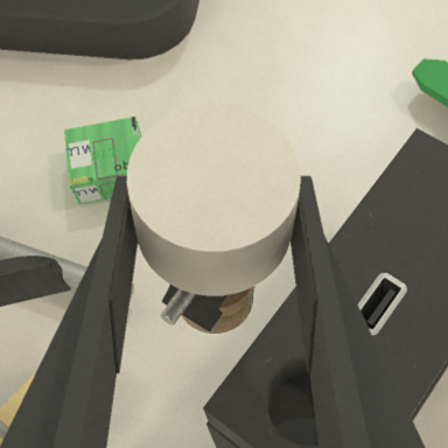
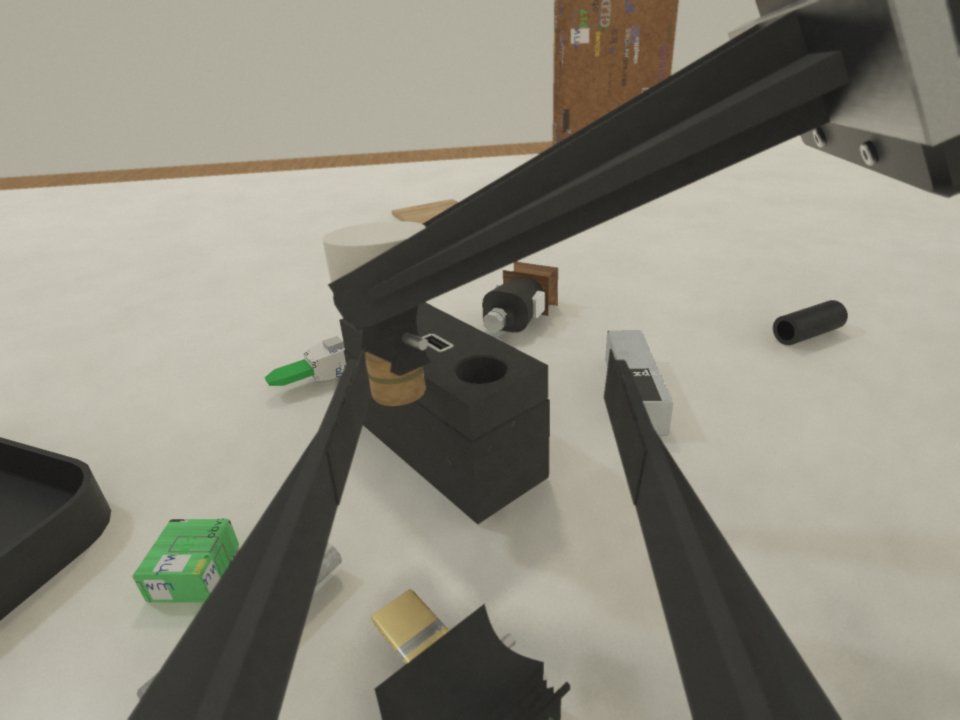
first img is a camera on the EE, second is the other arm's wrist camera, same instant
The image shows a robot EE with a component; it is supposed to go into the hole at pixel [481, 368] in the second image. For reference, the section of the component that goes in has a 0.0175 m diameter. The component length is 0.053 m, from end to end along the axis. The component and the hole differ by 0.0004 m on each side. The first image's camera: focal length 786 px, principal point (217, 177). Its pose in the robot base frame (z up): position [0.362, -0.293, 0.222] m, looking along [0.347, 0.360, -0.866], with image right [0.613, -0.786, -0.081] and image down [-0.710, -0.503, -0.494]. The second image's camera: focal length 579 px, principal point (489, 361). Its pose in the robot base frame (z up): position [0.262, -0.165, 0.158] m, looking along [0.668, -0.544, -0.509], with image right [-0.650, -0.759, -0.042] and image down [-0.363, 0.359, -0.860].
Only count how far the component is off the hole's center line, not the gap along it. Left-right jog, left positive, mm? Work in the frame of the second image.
-28.3 mm
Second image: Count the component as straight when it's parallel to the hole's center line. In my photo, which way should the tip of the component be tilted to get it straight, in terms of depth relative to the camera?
Away from the camera
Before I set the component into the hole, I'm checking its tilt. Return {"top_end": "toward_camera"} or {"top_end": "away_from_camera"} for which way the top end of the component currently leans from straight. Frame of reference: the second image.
{"top_end": "away_from_camera"}
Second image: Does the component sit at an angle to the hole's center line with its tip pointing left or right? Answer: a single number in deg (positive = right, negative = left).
+0.8
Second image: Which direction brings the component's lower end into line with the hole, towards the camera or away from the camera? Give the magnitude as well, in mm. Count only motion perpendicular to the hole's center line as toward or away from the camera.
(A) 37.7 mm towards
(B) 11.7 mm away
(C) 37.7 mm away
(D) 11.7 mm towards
B
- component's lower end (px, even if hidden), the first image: (214, 298)
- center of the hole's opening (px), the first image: (309, 400)
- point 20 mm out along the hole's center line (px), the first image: (311, 374)
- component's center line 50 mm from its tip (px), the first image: (213, 182)
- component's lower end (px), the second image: (399, 393)
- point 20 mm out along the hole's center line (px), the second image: (478, 317)
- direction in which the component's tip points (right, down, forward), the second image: [0.07, 0.90, 0.43]
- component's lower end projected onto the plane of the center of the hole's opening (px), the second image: (399, 395)
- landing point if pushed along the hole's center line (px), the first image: (215, 300)
